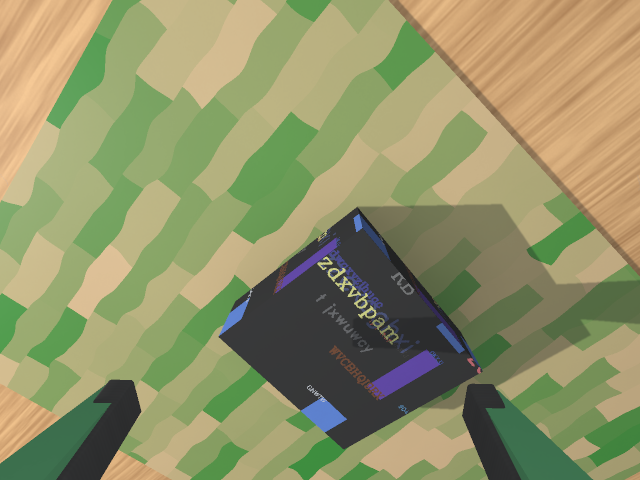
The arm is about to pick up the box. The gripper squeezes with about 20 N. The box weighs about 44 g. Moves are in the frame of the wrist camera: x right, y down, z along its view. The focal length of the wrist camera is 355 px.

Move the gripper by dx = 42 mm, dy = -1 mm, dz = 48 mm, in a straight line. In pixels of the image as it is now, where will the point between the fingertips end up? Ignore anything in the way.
(399, 348)

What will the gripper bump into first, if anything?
The box

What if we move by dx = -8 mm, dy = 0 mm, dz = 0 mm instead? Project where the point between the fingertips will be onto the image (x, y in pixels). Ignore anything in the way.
(272, 398)

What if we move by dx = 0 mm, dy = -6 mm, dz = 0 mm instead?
(299, 377)

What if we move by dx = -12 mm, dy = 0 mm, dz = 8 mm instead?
(265, 387)

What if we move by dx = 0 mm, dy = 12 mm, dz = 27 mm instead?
(303, 397)

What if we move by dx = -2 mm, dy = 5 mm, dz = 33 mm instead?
(298, 375)

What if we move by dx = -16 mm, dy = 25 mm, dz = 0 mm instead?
(249, 478)

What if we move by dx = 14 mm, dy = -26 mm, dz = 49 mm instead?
(335, 293)
